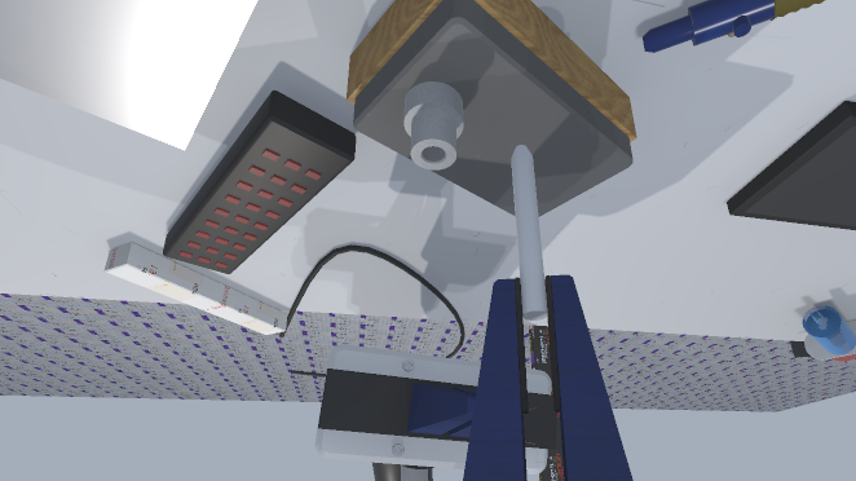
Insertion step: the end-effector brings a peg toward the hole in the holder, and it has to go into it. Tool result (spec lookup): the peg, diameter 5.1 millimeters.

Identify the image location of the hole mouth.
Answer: (433, 155)
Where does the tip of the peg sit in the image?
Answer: (521, 148)
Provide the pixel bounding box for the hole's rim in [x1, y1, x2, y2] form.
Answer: [422, 147, 445, 162]
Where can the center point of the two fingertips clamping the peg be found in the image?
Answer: (532, 280)
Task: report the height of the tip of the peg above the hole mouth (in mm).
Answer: 9
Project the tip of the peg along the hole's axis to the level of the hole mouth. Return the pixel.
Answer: (518, 118)
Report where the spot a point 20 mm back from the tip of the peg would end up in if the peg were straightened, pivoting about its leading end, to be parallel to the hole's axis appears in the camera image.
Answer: (526, 221)
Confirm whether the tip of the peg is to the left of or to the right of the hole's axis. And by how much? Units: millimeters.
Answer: 22 mm right
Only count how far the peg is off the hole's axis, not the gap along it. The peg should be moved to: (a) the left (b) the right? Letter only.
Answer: a
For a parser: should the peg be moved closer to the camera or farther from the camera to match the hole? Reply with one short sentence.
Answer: It should be moved farther from the camera.
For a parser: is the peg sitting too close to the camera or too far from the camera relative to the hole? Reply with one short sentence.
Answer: It is too close to the camera.
